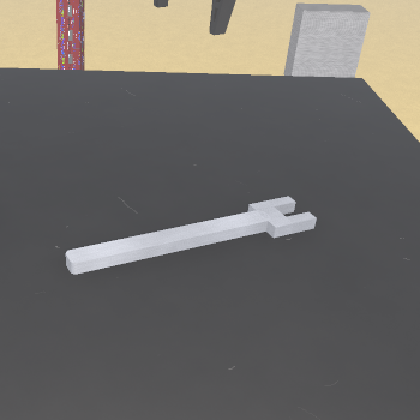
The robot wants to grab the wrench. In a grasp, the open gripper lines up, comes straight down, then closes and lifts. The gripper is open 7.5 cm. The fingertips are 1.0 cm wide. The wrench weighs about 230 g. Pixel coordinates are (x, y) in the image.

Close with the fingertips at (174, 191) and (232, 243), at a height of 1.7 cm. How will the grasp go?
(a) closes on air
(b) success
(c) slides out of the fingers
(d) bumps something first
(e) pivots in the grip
a
